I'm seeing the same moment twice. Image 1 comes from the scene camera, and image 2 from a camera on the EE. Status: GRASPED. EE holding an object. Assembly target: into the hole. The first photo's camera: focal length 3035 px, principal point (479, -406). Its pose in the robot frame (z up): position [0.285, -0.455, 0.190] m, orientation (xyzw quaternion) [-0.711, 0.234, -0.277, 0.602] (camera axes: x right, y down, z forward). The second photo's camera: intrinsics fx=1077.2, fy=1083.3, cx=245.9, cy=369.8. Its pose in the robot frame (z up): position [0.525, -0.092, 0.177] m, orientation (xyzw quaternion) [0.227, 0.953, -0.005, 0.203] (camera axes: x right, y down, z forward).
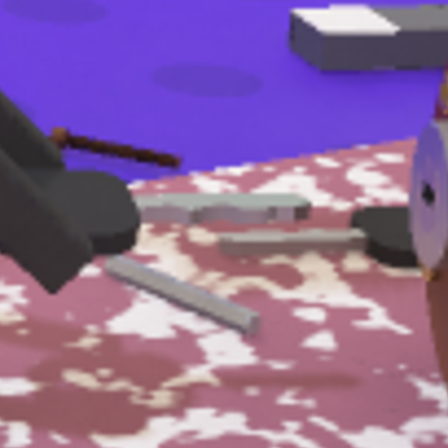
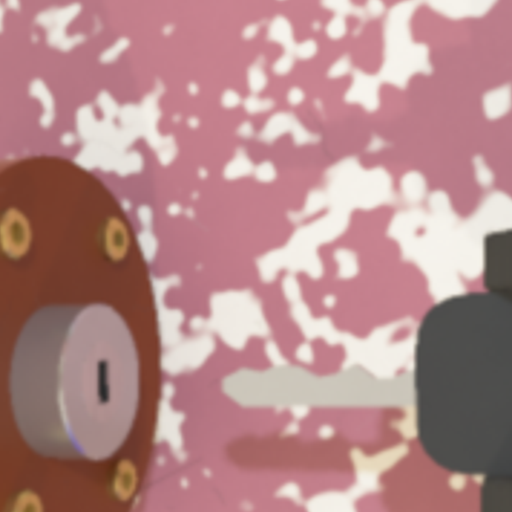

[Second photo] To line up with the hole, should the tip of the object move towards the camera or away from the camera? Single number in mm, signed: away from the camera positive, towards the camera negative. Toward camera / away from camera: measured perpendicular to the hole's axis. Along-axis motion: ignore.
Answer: -2.7
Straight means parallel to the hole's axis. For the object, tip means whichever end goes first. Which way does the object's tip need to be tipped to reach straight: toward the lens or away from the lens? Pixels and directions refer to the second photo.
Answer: Away from the lens, by 1.7°.
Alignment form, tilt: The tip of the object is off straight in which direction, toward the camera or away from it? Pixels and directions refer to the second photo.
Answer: The tip is off straight by 1.7° toward the camera.
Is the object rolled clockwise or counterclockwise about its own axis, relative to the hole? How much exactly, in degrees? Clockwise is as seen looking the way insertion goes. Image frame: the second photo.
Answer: Can't tell exactly from this view: probably between 14.0° clockwise and 15.0° counterclockwise. I'd look again from closer, or from another side.
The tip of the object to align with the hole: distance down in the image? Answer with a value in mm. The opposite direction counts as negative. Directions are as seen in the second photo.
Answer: -0.3
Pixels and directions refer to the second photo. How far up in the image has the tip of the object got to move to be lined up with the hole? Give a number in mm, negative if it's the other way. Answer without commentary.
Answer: 0.3
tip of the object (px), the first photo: (309, 207)
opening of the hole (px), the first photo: (428, 194)
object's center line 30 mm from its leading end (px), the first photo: (120, 211)
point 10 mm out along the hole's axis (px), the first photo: (367, 193)
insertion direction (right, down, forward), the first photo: [0.96, 0.07, 0.29]
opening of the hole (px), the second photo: (102, 381)
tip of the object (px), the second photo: (226, 385)
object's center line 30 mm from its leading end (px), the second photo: (432, 384)
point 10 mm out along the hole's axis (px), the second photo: (162, 382)
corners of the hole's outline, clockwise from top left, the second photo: (96, 361), (107, 359), (108, 402), (98, 404)
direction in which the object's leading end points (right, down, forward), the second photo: [-0.93, 0.01, 0.36]
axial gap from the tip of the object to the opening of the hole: 19.1 mm
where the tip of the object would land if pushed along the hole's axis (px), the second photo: (112, 383)
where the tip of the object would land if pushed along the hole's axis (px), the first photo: (425, 209)
